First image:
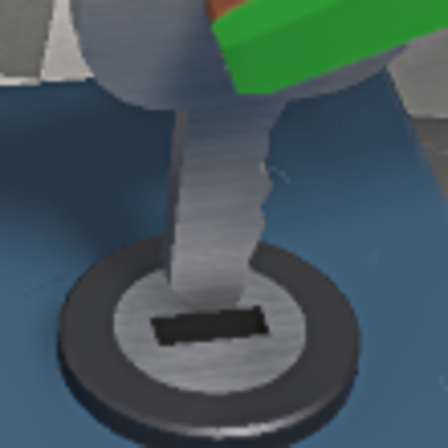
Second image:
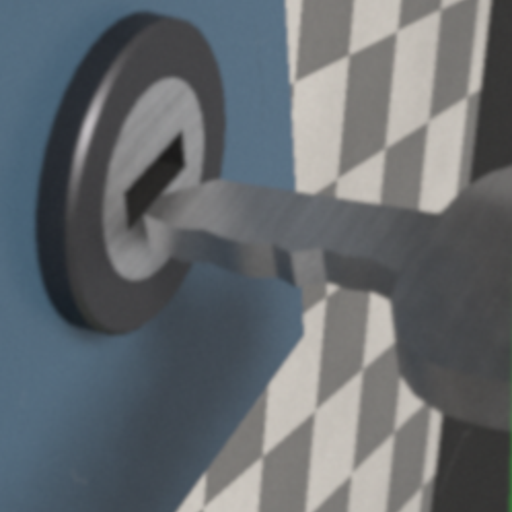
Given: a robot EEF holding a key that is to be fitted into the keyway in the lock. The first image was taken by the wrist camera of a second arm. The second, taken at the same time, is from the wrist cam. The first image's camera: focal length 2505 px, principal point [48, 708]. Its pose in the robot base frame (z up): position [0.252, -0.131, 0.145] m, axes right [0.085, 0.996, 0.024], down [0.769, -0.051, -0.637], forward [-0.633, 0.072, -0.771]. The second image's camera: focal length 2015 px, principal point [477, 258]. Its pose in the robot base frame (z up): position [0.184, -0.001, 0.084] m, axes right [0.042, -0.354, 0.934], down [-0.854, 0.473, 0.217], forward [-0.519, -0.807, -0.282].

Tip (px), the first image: [214, 297]
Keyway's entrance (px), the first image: [209, 326]
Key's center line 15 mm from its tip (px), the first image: [234, 139]
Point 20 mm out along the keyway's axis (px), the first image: [232, 96]
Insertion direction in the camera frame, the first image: [-0.02, 0.64, 0.77]
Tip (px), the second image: [155, 221]
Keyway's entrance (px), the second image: [155, 179]
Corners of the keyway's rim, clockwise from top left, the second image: [181, 128], [185, 167], [127, 232], [122, 192]
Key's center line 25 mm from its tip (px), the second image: [502, 278]
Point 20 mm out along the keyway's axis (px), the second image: [431, 243]
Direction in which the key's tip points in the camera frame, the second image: [-0.93, -0.15, 0.33]
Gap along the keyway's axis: 0 mm
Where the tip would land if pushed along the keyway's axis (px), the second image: [151, 220]
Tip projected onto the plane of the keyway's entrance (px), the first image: [214, 299]

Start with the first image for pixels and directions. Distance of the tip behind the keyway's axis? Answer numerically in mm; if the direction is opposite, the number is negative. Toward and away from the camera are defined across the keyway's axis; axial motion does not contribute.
+3

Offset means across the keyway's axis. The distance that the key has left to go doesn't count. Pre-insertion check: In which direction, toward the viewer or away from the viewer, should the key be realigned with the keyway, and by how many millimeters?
Toward the viewer, 3 mm

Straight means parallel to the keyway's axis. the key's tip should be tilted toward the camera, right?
yes

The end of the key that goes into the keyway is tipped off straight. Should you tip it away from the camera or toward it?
toward

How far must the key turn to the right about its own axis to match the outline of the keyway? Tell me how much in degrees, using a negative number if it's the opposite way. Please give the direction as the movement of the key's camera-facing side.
-1

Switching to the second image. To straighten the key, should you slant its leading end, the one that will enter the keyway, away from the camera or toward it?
toward
